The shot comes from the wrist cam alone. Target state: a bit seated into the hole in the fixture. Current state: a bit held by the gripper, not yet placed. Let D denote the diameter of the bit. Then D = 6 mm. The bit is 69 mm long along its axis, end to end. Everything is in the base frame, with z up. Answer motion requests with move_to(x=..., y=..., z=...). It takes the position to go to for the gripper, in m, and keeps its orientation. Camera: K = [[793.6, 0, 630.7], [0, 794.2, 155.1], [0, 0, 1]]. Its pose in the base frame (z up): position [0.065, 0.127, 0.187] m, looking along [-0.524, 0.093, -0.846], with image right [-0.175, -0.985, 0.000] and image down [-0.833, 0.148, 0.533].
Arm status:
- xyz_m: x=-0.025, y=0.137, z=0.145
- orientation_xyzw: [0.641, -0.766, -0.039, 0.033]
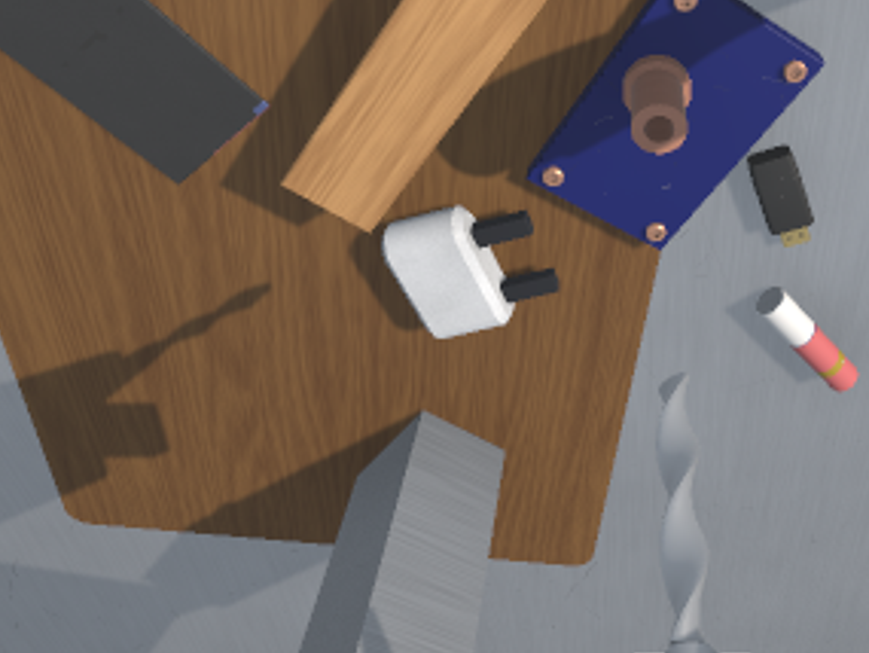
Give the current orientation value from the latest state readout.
[0.641, -0.766, -0.039, 0.033]

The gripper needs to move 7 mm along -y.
move_to(x=-0.025, y=0.130, z=0.145)

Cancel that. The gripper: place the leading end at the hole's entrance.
move_to(x=-0.025, y=0.137, z=0.070)
